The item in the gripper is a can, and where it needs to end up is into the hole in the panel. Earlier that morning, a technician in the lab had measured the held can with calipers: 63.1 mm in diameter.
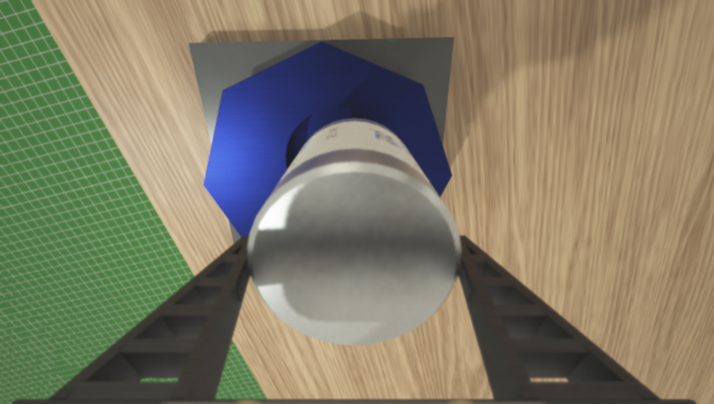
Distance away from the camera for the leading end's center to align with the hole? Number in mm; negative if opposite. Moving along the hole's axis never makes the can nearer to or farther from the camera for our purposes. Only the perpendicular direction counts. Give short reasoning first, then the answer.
Leading end at (354, 176), hole at (339, 161)
Gap along the axis ≈ 37.3 mm
Pushed straight in, it lands at (351, 155)
Its miss has a component of 5.3 px towards the camera
Scale that way ≈ 1.45 px/mm
Offset = 5.3 / 1.45 = 3.7 mm
So: 3.7

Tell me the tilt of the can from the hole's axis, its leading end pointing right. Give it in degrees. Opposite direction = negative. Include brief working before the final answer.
Leading end at (354, 176)
50 mm back along its center line: (354, 215)
If it were straight, that would be at (360, 222)
The difference has a component of 5.7 px left
At about 2.48 px/mm, that's 5.7 / 2.48 = 2.3 mm
Its rear end leans asin(2.3 / 50) = 3° that way, so its leading end points right
So: 3

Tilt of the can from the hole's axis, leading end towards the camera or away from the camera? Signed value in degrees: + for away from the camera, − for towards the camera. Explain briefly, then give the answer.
If it were straight, the can would be seen about 22° from end-on
It's seen about 18° from end-on
Its rear end leans 22 - 18 = 4° towards the camera, so its leading end points away from the camera
So: 4
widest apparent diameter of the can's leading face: 107 px
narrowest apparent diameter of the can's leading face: 102 px
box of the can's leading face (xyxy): [300, 122, 408, 224]
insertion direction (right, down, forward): [-0.05, -0.44, 0.90]
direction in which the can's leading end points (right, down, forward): [0.00, -0.37, 0.93]
